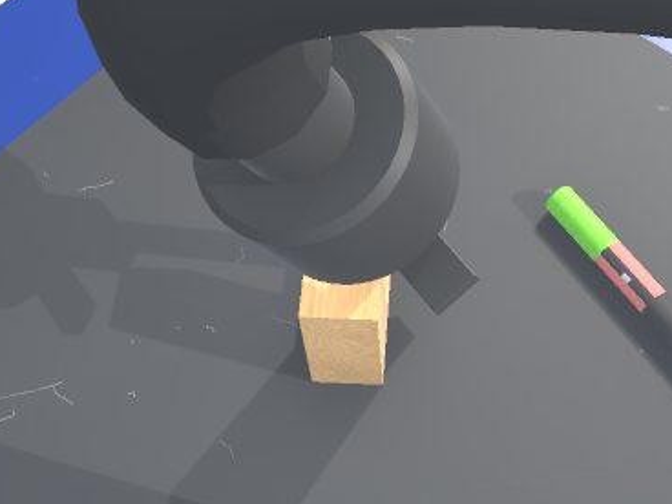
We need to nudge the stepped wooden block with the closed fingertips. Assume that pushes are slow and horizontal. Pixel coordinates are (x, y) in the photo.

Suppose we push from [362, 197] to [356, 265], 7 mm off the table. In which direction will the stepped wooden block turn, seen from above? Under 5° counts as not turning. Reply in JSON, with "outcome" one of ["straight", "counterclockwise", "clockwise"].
{"outcome": "straight"}
